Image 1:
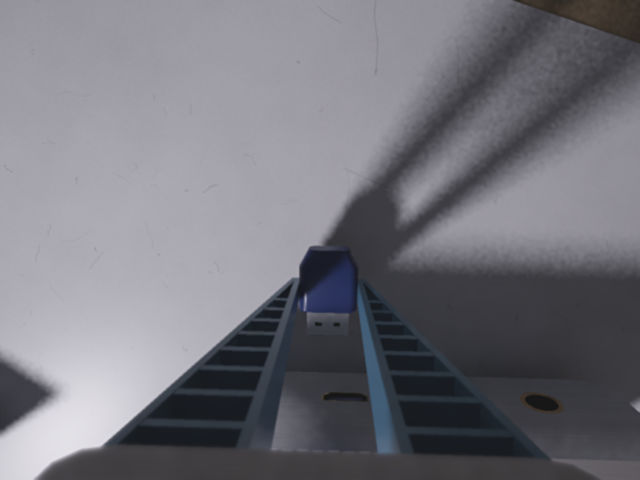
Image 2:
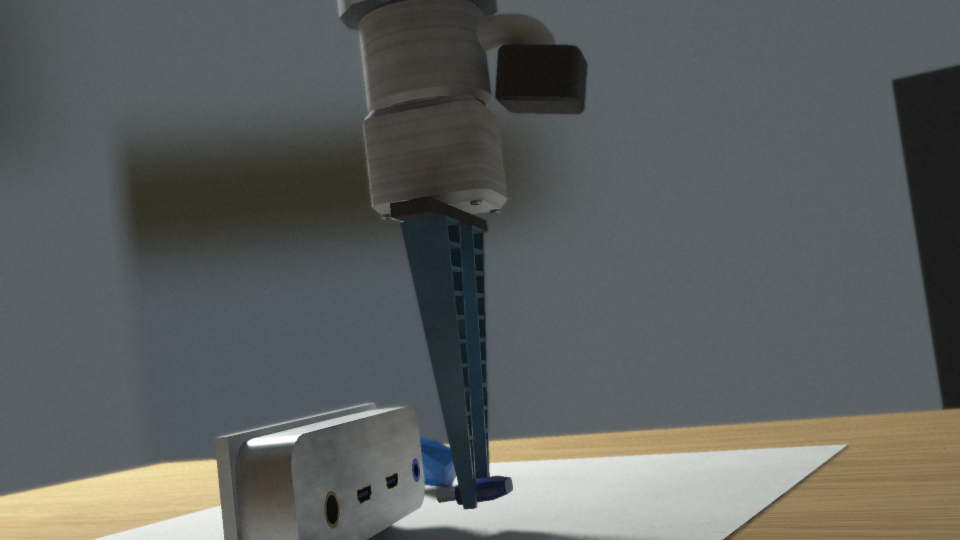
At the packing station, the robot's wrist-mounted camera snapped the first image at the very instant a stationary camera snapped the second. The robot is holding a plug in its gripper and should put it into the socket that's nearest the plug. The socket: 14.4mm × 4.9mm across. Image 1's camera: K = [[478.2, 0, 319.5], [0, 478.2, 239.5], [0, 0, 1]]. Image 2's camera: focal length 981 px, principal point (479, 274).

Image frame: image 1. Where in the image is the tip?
(327, 333)

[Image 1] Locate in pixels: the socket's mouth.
(345, 396)

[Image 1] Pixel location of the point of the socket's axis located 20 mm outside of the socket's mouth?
(346, 340)

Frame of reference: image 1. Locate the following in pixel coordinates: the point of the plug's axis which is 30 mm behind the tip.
(329, 248)

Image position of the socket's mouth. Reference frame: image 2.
(392, 481)

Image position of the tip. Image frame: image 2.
(440, 495)

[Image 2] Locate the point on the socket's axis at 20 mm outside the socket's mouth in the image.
(437, 477)

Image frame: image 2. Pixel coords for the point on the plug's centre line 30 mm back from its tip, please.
(508, 485)

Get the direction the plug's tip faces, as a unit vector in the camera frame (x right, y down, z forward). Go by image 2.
[-0.95, 0.19, 0.23]

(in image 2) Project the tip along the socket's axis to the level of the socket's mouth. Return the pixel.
(399, 499)

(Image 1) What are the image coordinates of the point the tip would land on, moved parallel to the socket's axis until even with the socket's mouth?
(326, 383)

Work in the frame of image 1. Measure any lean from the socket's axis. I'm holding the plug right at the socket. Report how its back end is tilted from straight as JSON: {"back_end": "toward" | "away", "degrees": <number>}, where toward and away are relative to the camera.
{"back_end": "toward", "degrees": 3.4}

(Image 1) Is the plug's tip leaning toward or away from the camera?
It's leaning away from the camera.

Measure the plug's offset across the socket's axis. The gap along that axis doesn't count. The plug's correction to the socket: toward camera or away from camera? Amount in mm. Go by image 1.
Toward camera, 8.5 mm.

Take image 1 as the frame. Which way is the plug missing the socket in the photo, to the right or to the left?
It's missing it to the left.

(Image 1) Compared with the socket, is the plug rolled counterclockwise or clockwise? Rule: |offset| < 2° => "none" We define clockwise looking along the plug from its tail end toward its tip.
none
